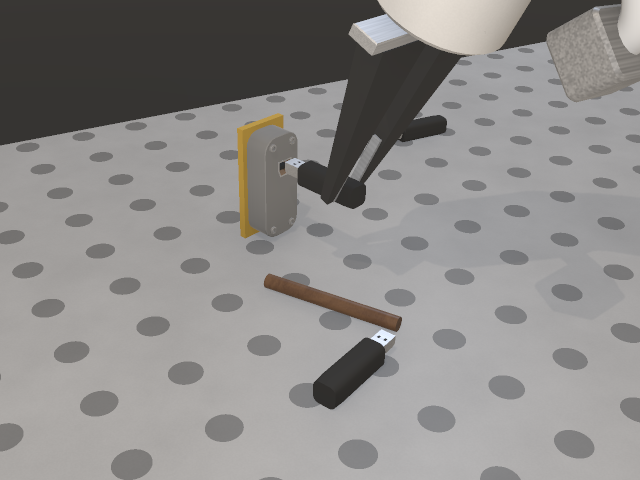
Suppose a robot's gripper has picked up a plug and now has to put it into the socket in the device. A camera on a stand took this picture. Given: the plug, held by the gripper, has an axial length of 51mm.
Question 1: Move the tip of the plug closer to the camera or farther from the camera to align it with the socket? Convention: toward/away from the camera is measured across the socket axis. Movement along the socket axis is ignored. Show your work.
Leading end at (289, 165), socket at (284, 167)
Gap along the axis ≈ 4.4 mm
Pushed straight in, it lands at (283, 163)
Its miss has a component of 2.4 px closer to the camera
Scale that way ≈ 1.14 px/mm
Offset = 2.4 / 1.14 = 2.1 mm
Final answer: Farther
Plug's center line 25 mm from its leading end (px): (322, 180)
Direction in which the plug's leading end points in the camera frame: [-0.72, -0.37, 0.59]
